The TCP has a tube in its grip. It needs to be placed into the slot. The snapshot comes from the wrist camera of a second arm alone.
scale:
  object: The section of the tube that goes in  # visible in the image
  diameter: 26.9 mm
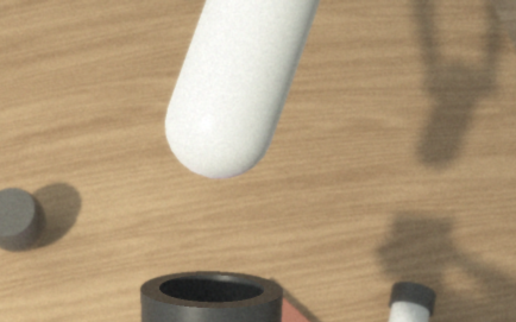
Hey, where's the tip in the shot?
(202, 174)
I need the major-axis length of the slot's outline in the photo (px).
105
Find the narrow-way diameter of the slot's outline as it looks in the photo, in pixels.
27
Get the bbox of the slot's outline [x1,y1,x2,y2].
[159, 275, 264, 302]
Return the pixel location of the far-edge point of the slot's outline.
(211, 274)
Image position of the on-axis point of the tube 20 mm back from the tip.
(228, 100)
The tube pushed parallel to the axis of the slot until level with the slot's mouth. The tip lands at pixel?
(202, 288)
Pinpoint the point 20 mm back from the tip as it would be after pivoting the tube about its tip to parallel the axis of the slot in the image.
(201, 95)
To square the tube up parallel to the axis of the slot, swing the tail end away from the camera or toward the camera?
toward
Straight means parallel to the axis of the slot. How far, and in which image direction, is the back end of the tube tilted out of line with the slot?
19.0° to the right
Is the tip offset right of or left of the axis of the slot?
left
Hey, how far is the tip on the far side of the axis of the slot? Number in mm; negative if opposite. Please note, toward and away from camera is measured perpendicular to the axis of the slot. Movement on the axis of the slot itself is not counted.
-1
